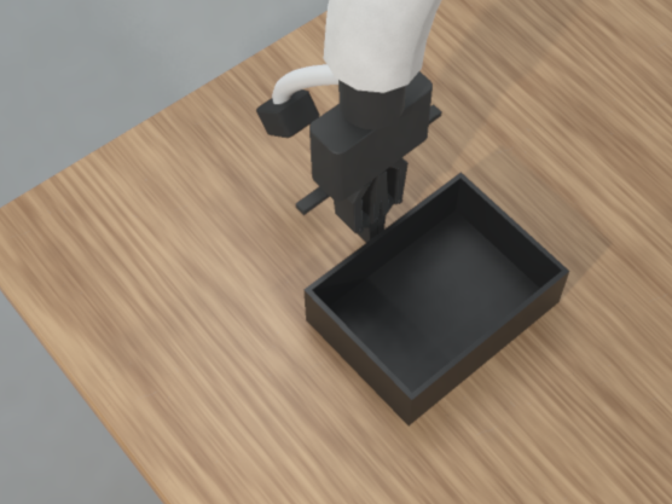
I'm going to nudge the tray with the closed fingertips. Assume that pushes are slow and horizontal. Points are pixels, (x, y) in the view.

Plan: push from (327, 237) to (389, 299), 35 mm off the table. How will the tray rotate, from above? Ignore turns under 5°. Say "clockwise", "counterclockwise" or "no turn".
counterclockwise
